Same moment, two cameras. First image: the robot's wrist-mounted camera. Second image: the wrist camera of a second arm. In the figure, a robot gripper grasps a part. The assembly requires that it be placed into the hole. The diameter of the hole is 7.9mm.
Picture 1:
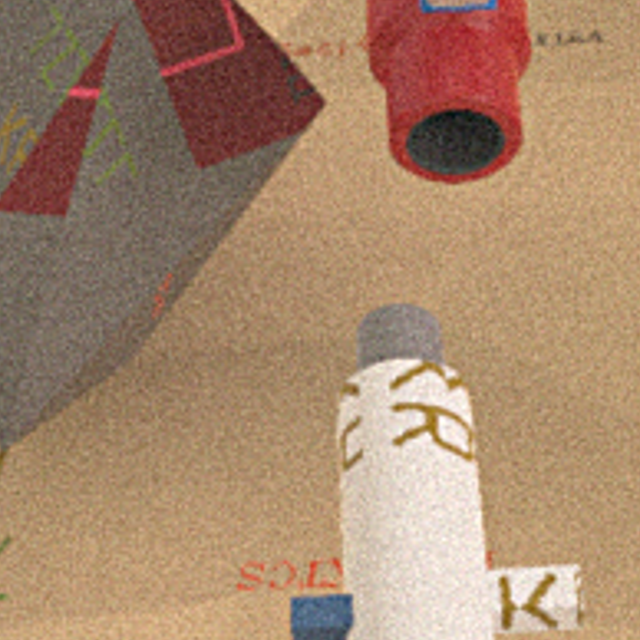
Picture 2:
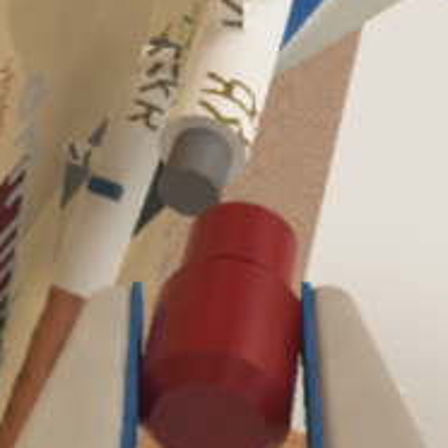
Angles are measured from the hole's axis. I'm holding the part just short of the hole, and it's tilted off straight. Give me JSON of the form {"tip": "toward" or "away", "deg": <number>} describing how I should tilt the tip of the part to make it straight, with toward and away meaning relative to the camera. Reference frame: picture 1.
{"tip": "toward", "deg": 3}

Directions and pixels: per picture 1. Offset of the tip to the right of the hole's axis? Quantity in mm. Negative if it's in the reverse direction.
-5.8

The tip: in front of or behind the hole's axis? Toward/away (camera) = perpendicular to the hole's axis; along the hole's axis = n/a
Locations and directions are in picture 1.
Behind

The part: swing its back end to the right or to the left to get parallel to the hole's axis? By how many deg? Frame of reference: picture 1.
1° left
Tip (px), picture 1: (398, 330)
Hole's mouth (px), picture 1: (455, 142)
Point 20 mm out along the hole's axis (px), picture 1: (468, 328)
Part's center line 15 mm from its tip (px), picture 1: (408, 475)
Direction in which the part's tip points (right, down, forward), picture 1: [-0.04, -0.68, 0.74]
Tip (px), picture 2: (189, 193)
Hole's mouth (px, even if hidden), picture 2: (243, 243)
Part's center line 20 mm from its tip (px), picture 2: (222, 89)
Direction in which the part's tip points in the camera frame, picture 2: [-0.19, 0.46, -0.87]
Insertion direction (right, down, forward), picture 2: [-0.14, 0.45, -0.88]
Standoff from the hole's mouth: 13.8 mm
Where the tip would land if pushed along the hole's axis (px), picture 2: (168, 276)
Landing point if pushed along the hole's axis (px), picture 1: (393, 205)

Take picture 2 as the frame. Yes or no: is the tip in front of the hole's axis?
No

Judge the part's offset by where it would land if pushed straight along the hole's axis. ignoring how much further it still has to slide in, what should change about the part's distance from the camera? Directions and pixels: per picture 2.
make it closer
